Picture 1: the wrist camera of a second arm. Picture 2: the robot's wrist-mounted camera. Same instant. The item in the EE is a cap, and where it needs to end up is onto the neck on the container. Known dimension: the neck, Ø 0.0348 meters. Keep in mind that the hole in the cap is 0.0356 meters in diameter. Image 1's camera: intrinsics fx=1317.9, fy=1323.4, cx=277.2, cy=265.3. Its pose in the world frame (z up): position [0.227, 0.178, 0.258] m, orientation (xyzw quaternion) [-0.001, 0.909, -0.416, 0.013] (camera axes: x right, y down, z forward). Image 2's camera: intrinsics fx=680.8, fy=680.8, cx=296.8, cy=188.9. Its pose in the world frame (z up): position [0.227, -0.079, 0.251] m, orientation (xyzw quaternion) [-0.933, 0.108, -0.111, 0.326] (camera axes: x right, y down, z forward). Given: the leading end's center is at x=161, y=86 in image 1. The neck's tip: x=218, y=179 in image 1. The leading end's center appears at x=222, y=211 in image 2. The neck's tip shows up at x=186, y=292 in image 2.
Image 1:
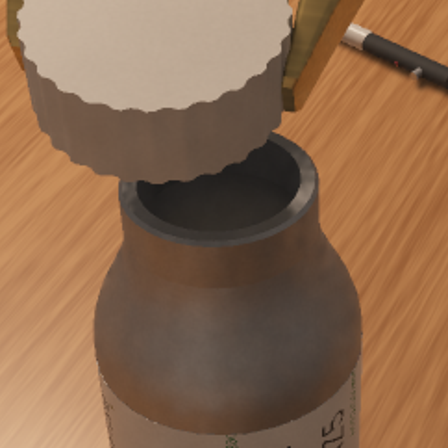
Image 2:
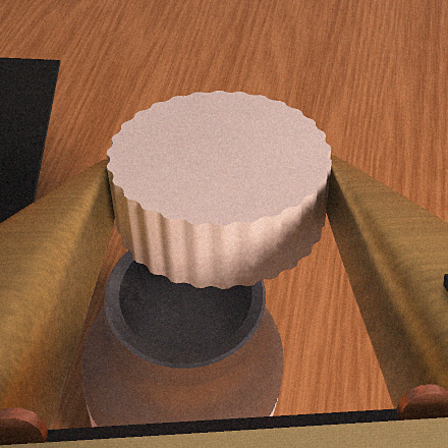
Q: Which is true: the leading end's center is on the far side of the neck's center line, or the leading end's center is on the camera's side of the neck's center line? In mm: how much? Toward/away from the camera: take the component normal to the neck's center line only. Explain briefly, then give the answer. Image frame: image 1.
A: Image 1: leading end at x=161, y=86, neck at x=218, y=179
Image 2: leading end at x=222, y=211, neck at x=186, y=292
Let g be the gap along the axis, d the offset away from image 1's camera, and s the offset to the right in image 1
s ≈ -8.1 mm
In image 1 it looks 15.2 mm out along the axis: 0.8 g + 0.6 d + 0.01 s = 15.2
In image 2 it looks 15.9 mm out along the axis: 0.51 g - 0.82 d - 0.26 s = 15.9
Solving: g = 21.6 mm, d = -3.4 mm
So: camera's side, 3.4 mm
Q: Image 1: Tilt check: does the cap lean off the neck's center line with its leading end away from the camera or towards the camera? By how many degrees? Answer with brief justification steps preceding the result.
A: Leading end at x=161, y=86
10 mm back along its center line: x=157, y=39
If it were straight, that would be at x=156, y=31
The difference has a component of 6.8 px towards the camera
At about 3.38 px/mm, that's 6.8 / 3.38 = 2.0 mm
Its back end leans asin(2.0 / 10) = 12° that way, so its leading end points away from the camera
So: away, 12°
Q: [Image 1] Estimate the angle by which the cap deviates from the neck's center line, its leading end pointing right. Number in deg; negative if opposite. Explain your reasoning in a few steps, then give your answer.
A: Leading end at x=161, y=86
10 mm back along its center line: x=157, y=39
If it were straight, that would be at x=156, y=31
The difference has a component of 0.4 px right
At about 6.53 px/mm, that's 0.4 / 6.53 = 0.1 mm
Its back end leans asin(0.1 / 10) = 1° that way, so its leading end points left
So: -1
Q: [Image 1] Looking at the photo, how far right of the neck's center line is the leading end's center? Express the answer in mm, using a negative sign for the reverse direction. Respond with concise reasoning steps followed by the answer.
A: Leading end at x=161, y=86, neck at x=218, y=179
Gap along the axis ≈ 21.7 mm
Pushed straight on, it lands at x=172, y=194
Its miss has a component of 47.3 px left
Scale that way ≈ 5.86 px/mm
Offset = 47.3 / 5.86 = 8.1 mm
So: -8.1
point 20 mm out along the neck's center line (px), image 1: x=211, y=80
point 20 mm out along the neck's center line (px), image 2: x=187, y=239
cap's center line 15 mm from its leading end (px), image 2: x=220, y=150
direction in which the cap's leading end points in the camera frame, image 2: [-0.05, 0.77, 0.64]
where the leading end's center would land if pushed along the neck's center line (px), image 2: x=217, y=270
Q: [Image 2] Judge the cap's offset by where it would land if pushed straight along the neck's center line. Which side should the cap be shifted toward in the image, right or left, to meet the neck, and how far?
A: Left, 6.4 mm
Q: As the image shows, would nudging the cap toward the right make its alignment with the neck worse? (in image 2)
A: Yes
